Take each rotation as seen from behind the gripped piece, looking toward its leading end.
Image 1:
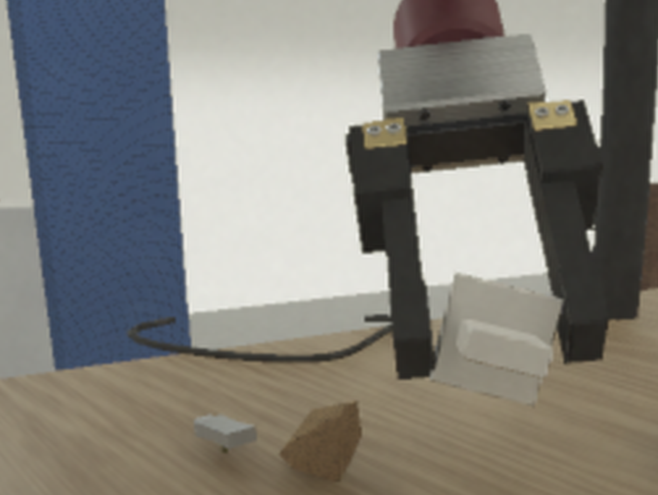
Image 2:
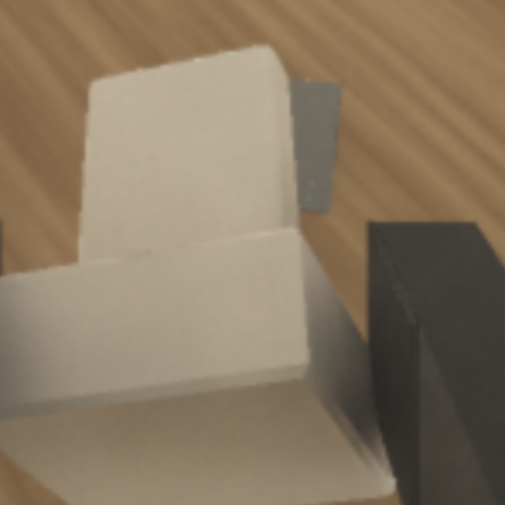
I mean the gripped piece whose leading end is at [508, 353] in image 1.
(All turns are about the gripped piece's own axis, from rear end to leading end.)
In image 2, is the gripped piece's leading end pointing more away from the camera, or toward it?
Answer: Away
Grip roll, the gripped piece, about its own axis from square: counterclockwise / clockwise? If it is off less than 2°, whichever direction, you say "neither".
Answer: Counterclockwise
